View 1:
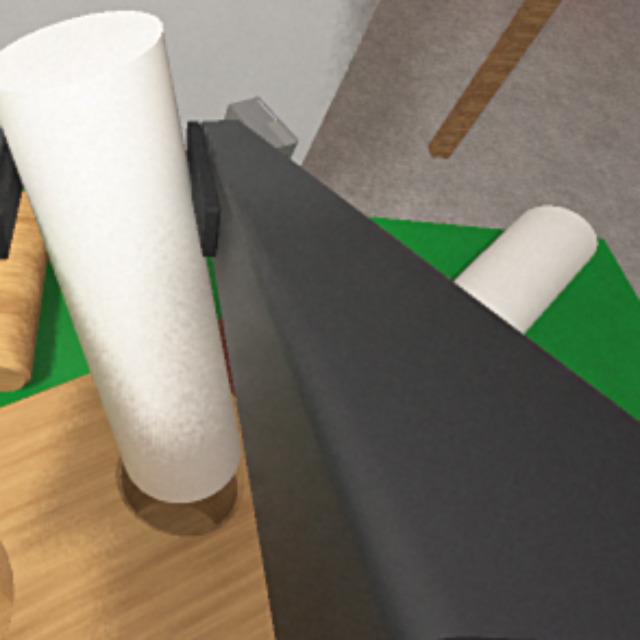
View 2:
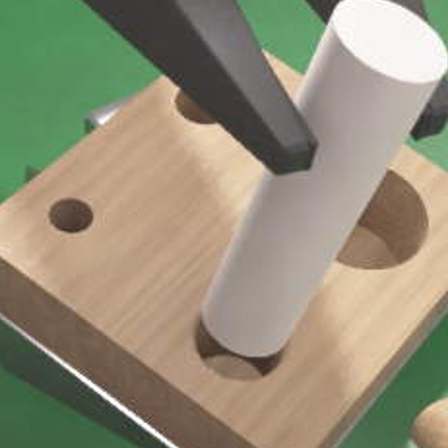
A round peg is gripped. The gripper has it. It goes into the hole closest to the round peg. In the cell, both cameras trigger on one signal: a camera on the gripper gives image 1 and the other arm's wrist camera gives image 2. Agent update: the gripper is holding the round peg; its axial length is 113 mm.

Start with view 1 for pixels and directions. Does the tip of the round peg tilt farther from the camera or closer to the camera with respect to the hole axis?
farther
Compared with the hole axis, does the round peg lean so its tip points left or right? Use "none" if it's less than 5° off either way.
right
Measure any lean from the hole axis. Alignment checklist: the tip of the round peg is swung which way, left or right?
right
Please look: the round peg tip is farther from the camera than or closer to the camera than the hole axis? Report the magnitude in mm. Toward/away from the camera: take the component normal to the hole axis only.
0 mm
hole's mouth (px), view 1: (178, 476)
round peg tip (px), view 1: (180, 448)
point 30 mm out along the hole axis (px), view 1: (183, 403)
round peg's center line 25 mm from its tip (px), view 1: (163, 386)
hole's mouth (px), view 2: (240, 339)
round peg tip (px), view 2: (246, 319)
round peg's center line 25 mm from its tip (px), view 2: (271, 271)
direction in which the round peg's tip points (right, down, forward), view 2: [-0.33, 0.52, 0.79]
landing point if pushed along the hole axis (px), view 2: (240, 338)
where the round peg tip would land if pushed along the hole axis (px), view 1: (178, 476)
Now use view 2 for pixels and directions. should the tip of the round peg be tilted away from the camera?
yes
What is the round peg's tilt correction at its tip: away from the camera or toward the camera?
The tip needs 8° away from the camera.
